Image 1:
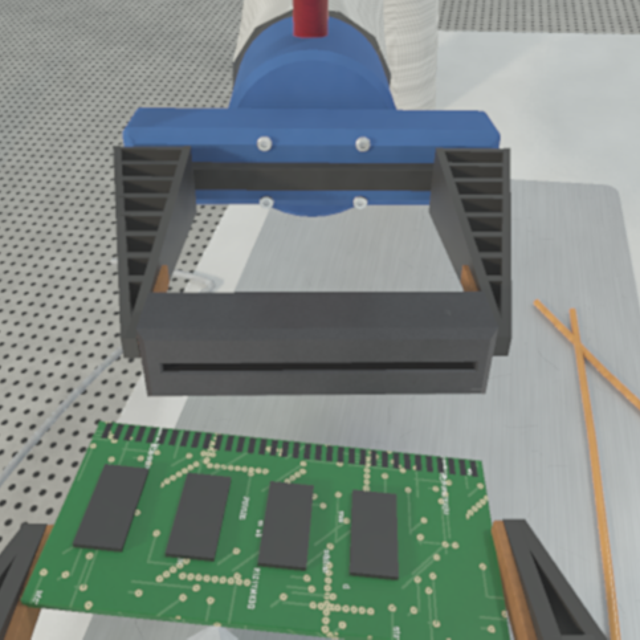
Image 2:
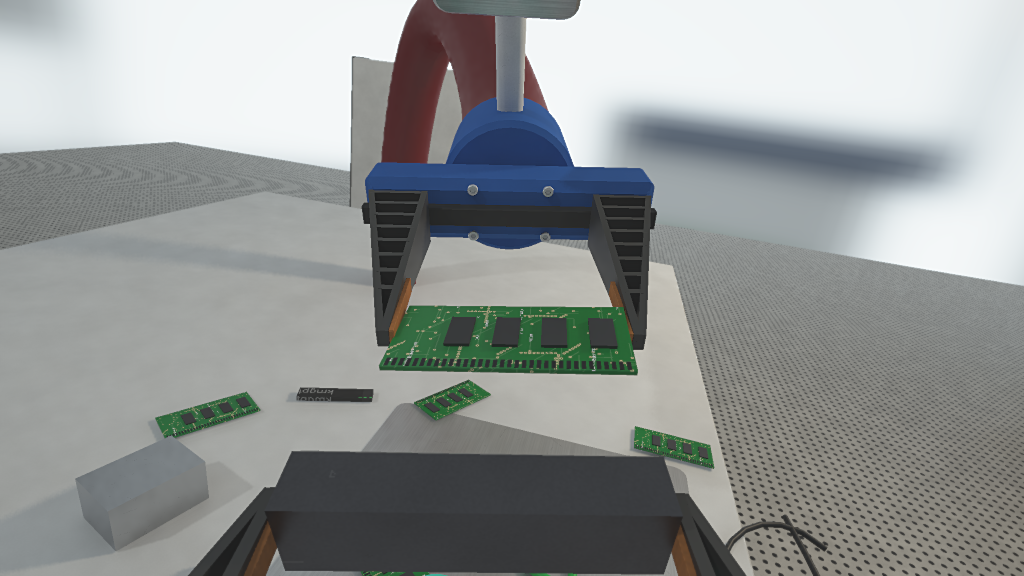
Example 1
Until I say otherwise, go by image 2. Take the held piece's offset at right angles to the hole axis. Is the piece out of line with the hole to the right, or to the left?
right
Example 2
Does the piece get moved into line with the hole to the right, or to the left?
left
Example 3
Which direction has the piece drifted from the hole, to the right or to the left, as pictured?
It has drifted to the right.
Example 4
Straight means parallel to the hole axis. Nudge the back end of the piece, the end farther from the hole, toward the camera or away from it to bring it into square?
Toward the camera
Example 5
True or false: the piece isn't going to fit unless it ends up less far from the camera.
False
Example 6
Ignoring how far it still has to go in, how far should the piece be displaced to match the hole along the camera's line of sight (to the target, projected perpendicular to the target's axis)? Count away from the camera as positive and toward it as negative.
+7.1 mm
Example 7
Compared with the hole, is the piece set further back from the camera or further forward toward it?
Further forward
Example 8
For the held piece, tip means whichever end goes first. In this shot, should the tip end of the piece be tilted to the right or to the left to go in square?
It should be tilted to the right.
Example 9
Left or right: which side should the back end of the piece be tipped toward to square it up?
Left
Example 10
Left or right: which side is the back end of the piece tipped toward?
Right
